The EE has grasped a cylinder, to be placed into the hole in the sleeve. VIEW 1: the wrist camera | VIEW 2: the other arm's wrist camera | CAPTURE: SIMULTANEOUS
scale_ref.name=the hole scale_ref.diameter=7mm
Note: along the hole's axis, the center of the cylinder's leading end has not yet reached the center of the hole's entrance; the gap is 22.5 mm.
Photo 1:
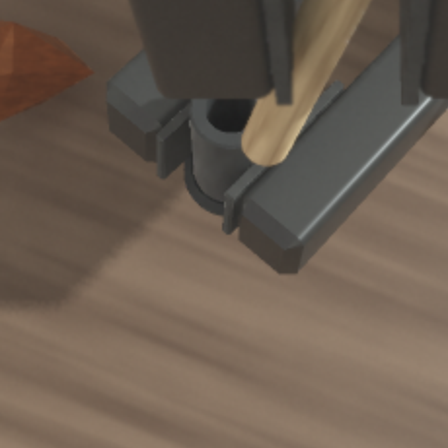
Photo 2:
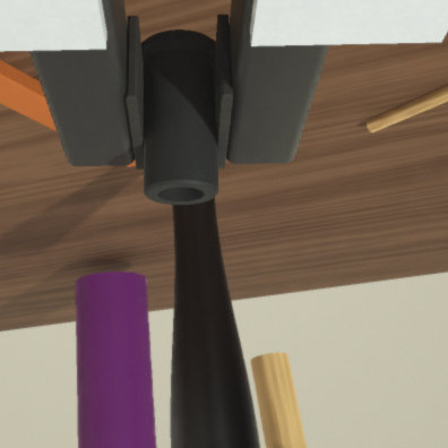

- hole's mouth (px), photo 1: [231, 109]
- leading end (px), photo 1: [265, 143]
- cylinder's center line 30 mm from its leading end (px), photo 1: [327, 18]
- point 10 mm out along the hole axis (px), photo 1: [231, 77]
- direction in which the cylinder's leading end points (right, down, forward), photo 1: [-0.23, 0.45, 0.86]
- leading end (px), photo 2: [269, 357]
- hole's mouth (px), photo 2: [181, 194]
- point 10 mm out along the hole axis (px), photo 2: [182, 261]
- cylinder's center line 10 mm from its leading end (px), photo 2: [283, 430]
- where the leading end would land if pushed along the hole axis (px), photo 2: [259, 208]
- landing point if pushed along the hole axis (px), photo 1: [261, 209]
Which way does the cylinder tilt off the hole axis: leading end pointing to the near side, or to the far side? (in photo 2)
far side
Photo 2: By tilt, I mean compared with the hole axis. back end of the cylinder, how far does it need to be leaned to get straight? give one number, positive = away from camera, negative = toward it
+7°
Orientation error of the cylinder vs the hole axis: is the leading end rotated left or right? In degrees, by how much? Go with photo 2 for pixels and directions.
left, 7 deg
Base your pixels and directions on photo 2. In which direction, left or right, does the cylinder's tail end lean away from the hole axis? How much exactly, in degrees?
right, 7 deg
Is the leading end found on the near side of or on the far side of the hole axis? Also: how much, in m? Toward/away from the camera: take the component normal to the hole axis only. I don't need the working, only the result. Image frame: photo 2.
far side, 0.009 m
